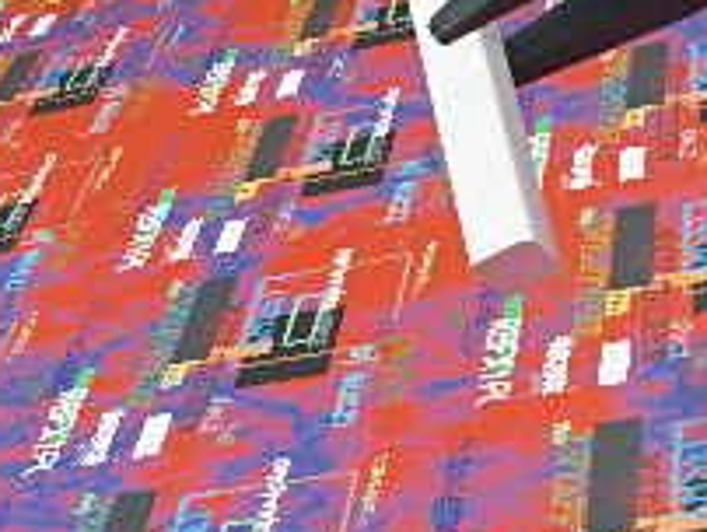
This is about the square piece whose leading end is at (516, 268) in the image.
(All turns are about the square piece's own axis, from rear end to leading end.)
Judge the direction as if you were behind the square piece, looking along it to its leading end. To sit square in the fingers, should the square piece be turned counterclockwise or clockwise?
counterclockwise
